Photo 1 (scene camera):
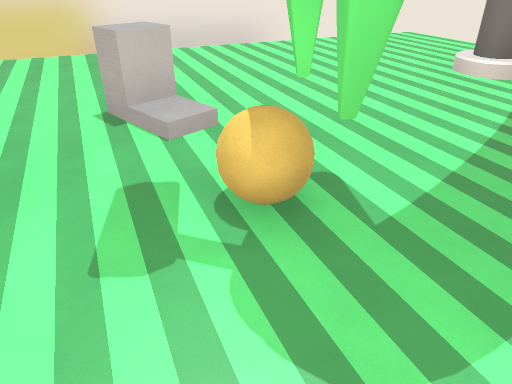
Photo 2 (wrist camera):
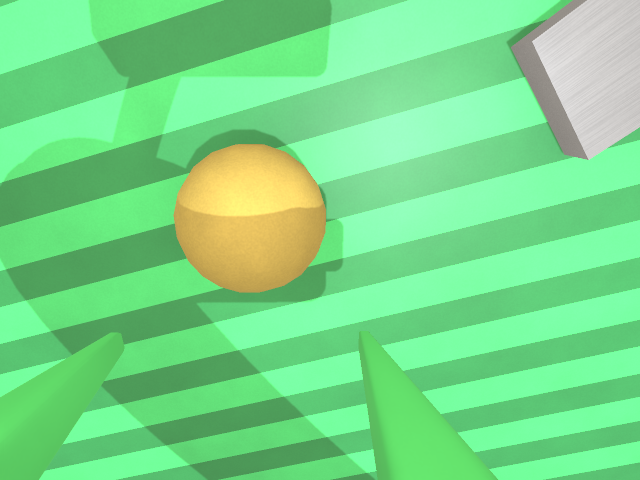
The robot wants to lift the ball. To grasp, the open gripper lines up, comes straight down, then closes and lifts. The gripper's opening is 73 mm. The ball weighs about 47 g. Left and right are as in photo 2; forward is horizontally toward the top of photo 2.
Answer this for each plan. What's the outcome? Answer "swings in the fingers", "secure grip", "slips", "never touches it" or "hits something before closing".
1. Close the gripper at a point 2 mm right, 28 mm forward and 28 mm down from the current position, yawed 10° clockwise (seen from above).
secure grip
